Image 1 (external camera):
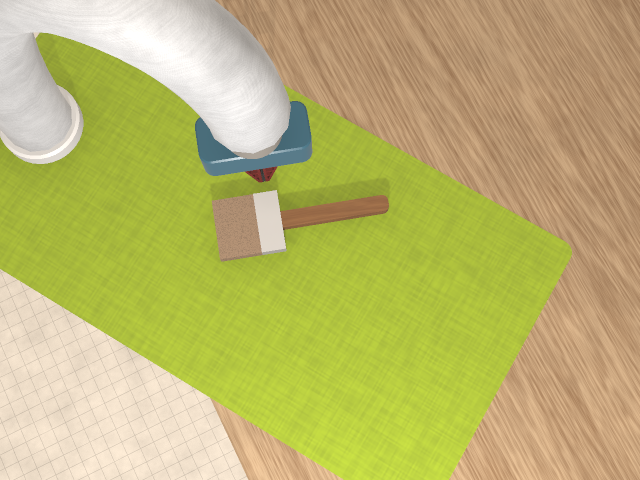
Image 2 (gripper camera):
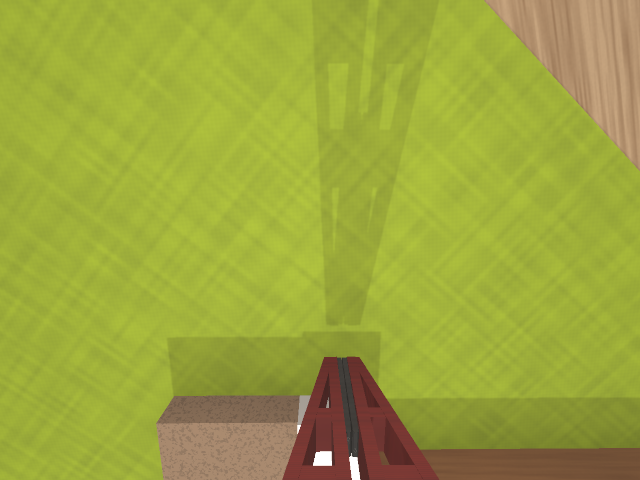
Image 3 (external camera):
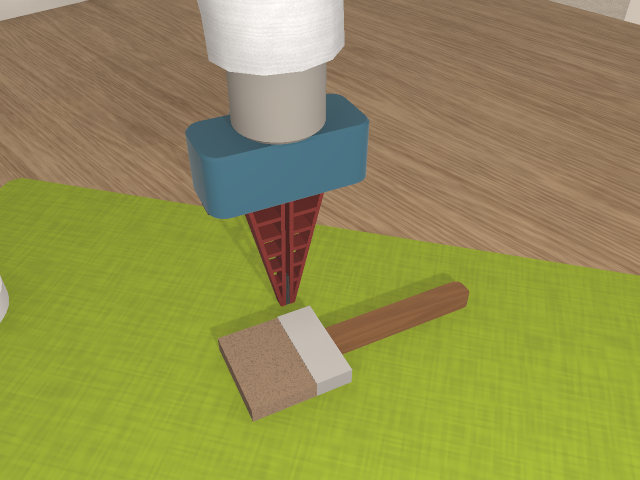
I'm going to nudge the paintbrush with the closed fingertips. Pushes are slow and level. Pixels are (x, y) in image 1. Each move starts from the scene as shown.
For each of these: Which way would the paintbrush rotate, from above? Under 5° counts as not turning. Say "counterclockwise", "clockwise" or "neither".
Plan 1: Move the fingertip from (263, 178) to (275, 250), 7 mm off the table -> counterclockwise
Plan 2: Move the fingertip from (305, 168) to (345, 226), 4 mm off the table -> clockwise
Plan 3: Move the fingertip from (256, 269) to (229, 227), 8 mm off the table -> clockwise
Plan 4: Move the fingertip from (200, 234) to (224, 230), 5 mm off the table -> neither
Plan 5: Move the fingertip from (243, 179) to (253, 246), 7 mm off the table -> counterclockwise
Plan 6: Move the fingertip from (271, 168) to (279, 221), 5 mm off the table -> neither
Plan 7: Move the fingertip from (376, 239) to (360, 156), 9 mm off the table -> counterclockwise
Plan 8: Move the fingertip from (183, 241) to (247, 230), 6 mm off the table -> neither
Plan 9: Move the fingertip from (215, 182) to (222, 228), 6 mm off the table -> counterclockwise
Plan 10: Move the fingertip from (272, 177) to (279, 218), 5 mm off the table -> neither
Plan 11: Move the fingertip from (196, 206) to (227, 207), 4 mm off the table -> neither
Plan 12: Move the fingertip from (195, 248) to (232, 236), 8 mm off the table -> neither
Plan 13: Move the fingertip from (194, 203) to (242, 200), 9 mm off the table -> clockwise
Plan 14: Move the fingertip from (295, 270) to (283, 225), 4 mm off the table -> neither
